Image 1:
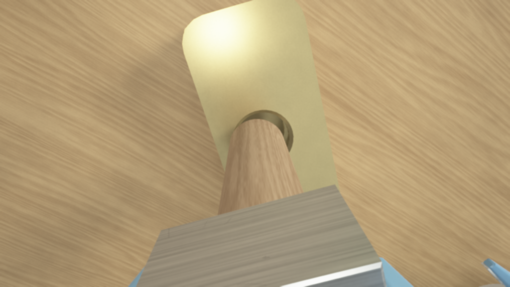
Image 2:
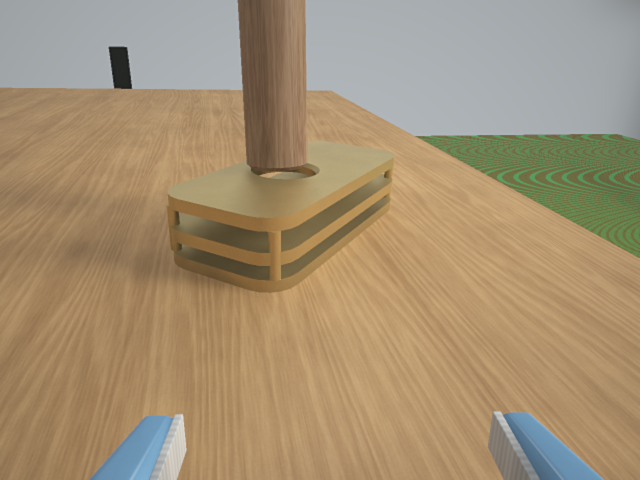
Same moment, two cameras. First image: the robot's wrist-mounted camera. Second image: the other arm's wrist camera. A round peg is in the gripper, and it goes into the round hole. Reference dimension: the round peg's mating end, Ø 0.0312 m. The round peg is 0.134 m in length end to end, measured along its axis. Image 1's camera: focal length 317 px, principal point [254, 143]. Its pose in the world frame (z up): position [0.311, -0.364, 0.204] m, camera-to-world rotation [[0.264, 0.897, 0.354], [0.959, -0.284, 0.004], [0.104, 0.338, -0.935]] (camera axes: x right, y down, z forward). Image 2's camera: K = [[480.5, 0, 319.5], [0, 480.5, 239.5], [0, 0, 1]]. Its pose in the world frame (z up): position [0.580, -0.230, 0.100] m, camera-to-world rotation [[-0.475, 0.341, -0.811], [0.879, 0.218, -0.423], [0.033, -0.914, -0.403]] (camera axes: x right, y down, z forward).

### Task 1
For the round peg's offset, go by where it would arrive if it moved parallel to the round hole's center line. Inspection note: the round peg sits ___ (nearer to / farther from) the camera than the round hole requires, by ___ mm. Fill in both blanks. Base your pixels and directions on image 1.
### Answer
Farther from, 1.0 mm
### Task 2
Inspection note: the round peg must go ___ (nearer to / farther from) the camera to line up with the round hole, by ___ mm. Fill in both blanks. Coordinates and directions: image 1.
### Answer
Nearer to, 1.0 mm
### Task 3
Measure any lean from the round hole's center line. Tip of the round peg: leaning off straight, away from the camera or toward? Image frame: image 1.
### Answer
Away
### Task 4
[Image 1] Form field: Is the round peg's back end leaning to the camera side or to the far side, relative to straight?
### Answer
The back end leans 3° to the camera side.
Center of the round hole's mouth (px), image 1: [263, 140]
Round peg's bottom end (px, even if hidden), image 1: [257, 144]
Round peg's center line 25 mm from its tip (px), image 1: [258, 160]
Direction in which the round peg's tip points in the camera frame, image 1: [-0.02, -0.31, 0.95]
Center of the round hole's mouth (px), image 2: [285, 169]
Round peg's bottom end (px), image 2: [277, 166]
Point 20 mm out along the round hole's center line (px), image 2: [285, 130]
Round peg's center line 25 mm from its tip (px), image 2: [275, 116]
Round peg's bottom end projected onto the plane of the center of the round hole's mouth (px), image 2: [277, 168]
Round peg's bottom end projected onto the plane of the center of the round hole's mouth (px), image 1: [256, 143]
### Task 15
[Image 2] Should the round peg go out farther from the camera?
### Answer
No
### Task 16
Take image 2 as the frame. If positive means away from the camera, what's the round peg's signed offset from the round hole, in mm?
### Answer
+1.2 mm
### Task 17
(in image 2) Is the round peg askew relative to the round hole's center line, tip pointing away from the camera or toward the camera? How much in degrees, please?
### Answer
4° toward
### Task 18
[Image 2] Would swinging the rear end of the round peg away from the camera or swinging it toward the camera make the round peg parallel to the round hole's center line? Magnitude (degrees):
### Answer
4° toward
